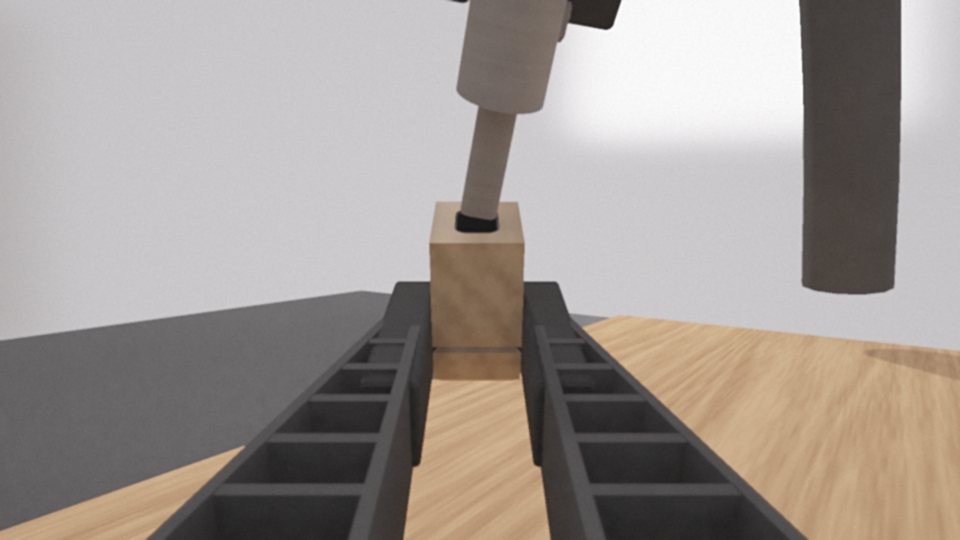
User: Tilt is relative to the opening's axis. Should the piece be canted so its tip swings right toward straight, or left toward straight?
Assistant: Right

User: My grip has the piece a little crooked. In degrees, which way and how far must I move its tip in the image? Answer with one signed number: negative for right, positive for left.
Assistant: -10°

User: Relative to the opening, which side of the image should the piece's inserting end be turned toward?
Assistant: Right

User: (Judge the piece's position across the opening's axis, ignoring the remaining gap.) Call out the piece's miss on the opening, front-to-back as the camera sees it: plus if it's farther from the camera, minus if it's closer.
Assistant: -1.7 mm

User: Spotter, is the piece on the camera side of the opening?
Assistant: Yes

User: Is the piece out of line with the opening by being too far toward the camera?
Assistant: Yes
